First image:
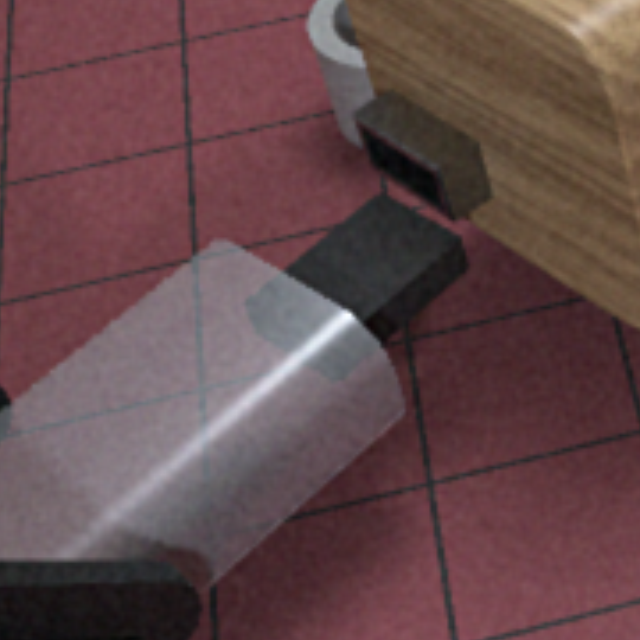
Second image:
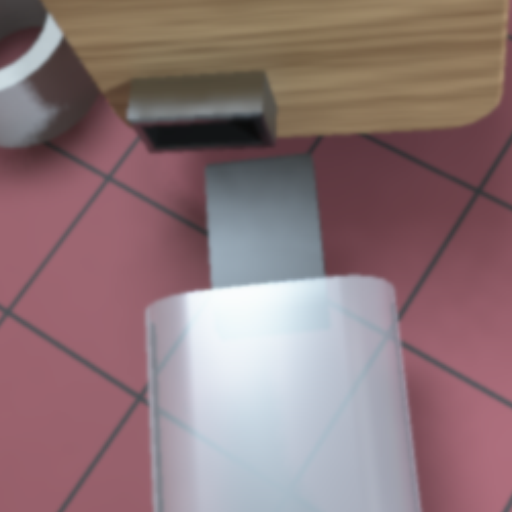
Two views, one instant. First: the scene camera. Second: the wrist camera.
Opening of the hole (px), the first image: [401, 168]
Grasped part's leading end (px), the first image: [425, 228]
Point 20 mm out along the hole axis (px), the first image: [278, 247]
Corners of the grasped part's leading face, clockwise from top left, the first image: [382, 192], [461, 236], [469, 265], [391, 221]
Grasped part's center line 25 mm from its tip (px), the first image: [286, 345]
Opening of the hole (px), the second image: [203, 135]
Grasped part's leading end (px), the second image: [260, 166]
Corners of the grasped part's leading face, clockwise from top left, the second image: [207, 163], [309, 152], [312, 169], [214, 180]
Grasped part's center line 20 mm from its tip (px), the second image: [271, 298]
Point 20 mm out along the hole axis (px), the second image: [193, 266]
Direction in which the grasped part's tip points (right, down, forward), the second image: [-0.10, -0.94, 0.32]
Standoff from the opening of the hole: 3.0 mm
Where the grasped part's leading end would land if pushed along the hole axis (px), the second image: [261, 148]
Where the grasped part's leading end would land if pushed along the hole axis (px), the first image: [443, 216]

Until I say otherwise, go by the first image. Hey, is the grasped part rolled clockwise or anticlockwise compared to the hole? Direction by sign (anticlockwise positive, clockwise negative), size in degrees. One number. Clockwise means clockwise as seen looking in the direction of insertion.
-4

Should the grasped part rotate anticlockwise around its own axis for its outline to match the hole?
Yes

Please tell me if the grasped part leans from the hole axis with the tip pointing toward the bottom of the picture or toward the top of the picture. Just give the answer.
Up

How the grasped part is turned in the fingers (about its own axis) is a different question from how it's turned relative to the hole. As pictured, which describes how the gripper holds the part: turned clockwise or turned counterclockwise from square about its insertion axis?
It's held turned counterclockwise from square.

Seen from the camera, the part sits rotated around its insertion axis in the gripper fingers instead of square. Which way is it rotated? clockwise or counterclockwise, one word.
counterclockwise

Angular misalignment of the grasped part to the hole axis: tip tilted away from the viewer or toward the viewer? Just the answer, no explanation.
Away

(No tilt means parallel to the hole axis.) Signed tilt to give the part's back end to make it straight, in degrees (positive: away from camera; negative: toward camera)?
+3°

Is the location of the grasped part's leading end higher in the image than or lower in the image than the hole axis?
Lower

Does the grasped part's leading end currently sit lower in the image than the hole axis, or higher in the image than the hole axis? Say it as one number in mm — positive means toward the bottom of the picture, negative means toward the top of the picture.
8.3

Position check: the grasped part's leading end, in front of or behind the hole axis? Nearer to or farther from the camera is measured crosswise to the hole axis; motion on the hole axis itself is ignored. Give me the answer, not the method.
In front

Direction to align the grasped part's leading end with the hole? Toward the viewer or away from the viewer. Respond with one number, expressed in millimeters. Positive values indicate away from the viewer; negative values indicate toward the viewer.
2.7
